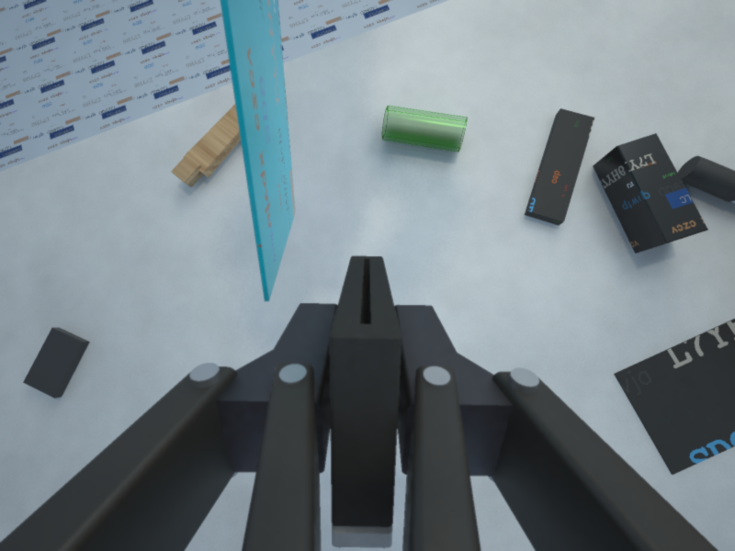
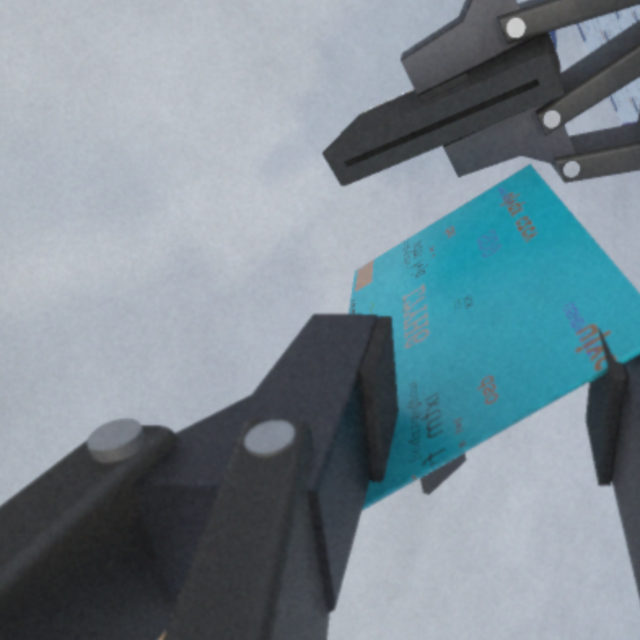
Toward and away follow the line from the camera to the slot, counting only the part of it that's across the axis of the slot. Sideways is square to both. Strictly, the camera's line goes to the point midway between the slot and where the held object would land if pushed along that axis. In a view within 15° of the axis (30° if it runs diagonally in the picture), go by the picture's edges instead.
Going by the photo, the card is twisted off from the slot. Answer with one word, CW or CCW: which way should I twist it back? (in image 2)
CW

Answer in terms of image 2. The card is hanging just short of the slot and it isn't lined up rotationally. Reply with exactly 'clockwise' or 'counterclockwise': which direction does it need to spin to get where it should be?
clockwise

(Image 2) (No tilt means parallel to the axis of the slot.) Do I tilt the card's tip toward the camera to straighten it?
Yes.

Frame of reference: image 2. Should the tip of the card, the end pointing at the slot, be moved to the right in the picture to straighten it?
Yes

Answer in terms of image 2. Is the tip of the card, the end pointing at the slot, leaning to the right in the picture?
No

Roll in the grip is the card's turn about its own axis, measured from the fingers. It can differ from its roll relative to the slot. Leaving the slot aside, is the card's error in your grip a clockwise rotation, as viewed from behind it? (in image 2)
No

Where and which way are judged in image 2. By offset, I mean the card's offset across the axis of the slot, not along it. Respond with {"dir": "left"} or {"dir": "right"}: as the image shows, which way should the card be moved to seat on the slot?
{"dir": "left"}

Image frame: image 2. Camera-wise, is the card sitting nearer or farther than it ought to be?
farther
